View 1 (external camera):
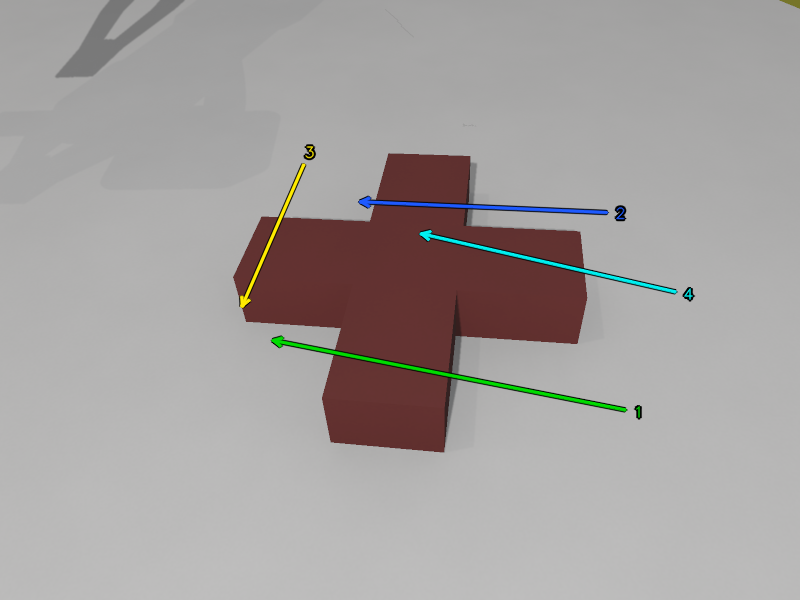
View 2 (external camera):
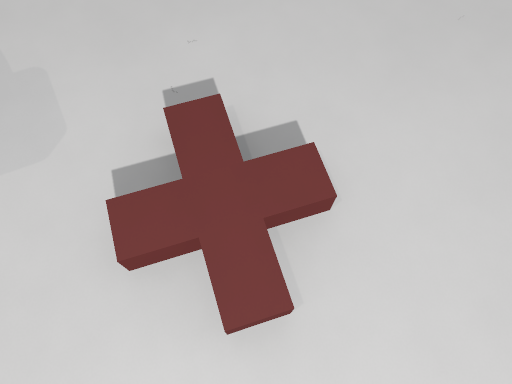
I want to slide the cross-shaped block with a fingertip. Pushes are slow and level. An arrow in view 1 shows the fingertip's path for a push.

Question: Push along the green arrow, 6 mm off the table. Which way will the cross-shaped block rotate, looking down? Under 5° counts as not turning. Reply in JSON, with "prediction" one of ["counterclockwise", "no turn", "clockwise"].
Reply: {"prediction": "clockwise"}
